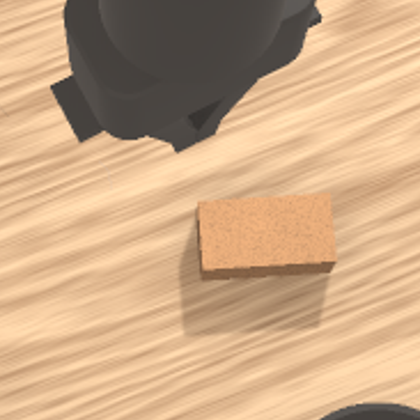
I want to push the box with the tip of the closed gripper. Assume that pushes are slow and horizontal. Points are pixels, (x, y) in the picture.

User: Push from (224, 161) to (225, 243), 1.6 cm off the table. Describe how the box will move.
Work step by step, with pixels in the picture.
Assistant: In the picture, it goes mostly down.
The center of mass is at (264, 237).
The push's line passes left of the center of mass.
Pushing down, left of the center of mass, turns it counterclockwise.
Answer: It slides, and turns counterclockwise by about 45° (seen from above).
